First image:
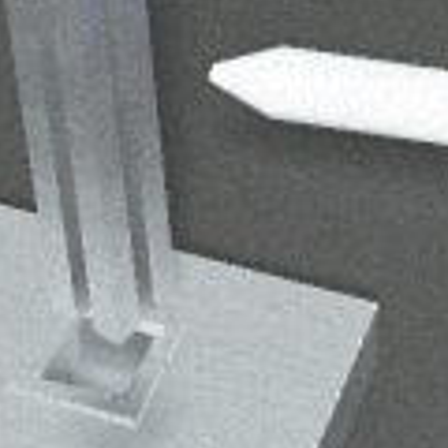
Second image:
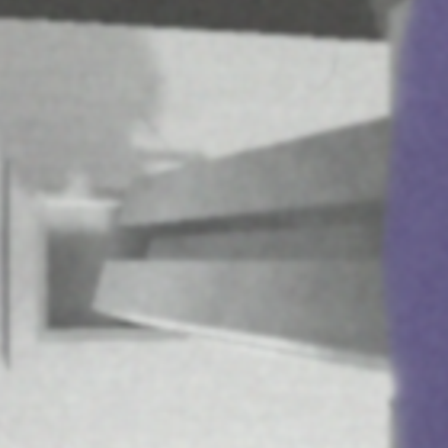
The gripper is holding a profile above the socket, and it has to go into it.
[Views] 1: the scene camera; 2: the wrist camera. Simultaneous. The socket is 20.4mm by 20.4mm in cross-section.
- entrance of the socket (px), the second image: [114, 264]

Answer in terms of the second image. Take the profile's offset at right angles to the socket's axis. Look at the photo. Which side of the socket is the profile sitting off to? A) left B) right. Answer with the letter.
B

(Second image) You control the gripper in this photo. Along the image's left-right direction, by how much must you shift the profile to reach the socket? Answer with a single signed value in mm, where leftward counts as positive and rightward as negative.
+5.0 mm
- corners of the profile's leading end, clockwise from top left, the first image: [52, 308], [109, 255], [175, 290], [119, 345]
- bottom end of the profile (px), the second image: [175, 263]
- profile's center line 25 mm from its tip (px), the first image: [104, 223]

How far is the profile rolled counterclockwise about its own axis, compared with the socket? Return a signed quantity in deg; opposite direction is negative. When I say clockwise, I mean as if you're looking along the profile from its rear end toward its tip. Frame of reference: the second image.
-17

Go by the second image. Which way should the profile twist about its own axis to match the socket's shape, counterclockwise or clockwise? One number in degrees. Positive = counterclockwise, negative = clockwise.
+17
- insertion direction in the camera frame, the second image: [-0.41, 0.01, 0.91]

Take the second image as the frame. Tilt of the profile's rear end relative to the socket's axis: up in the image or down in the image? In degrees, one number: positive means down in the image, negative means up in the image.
+1
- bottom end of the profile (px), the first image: [114, 299]

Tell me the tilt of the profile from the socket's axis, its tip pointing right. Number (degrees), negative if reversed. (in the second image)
+2

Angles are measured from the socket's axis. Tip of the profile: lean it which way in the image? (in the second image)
Left
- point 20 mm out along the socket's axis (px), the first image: [94, 292]
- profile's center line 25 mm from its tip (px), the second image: [215, 263]
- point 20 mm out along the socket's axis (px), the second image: [143, 263]
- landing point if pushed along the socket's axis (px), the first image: [118, 355]
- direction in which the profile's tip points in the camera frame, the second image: [-0.38, 0.00, 0.93]
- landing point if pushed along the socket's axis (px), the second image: [144, 264]
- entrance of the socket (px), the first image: [98, 350]

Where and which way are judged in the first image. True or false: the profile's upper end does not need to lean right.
false
